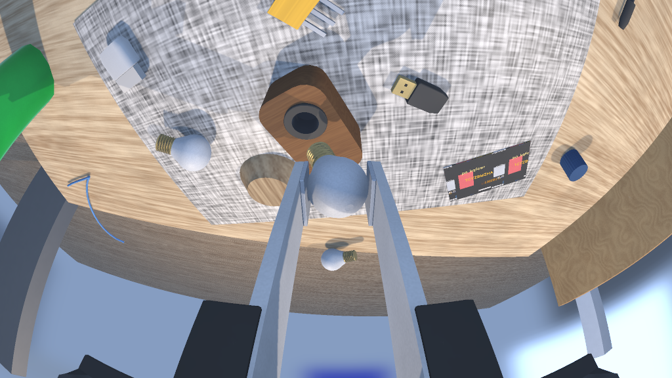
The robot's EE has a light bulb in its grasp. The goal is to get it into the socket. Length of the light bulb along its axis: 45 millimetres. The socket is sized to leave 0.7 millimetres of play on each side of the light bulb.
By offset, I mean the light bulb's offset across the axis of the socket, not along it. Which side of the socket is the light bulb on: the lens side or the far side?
the far side
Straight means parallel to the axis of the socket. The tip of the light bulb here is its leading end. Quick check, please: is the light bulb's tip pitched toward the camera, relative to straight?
No
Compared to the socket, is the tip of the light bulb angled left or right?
Left.
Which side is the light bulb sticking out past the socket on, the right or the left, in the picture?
right
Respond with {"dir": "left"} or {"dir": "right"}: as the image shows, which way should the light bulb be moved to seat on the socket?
{"dir": "left"}
